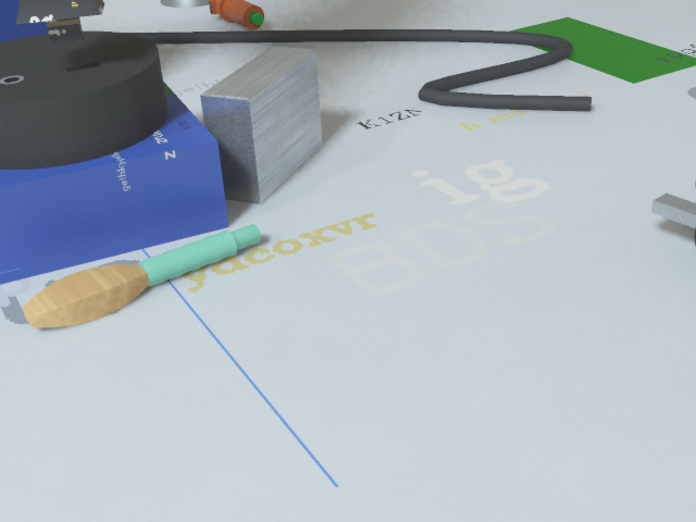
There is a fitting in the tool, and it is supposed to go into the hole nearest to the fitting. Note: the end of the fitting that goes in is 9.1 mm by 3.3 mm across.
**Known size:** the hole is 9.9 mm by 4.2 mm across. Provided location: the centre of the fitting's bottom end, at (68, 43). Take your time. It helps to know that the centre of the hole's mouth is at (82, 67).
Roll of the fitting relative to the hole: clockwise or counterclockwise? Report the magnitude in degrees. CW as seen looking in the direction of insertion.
clockwise, 14°

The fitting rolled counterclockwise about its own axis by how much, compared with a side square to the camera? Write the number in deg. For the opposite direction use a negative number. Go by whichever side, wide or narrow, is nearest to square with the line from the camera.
-7

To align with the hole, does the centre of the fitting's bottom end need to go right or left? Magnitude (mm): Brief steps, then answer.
Tip at (68, 43), hole at (82, 67)
Gap along the axis ≈ 8.6 mm
Pushed straight in, it lands at (74, 72)
Its miss has a component of 9.7 px left
Scale that way ≈ 3.45 px/mm
Offset = 9.7 / 3.45 = 2.8 mm
So: right, 2.8 mm

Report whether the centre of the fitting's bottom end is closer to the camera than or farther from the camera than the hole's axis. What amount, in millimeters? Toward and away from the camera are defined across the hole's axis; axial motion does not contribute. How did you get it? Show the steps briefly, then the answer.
Tip at (68, 43), hole at (82, 67)
Gap along the axis ≈ 8.6 mm
Pushed straight in, it lands at (74, 72)
Its miss has a component of 3.6 px closer to the camera
Scale that way ≈ 1.01 px/mm
Offset = 3.6 / 1.01 = 3.6 mm
So: closer, 3.6 mm

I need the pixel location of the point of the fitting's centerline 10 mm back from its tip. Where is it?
(60, 9)

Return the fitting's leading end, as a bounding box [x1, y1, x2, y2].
[52, 40, 83, 46]

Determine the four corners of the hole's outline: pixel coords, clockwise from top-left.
(65, 68), (97, 62), (100, 66), (67, 72)

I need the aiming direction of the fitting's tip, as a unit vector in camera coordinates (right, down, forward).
[0.08, 0.89, 0.45]

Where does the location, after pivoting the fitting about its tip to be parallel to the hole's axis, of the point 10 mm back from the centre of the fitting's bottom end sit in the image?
(61, 9)

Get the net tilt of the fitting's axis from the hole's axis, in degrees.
3°
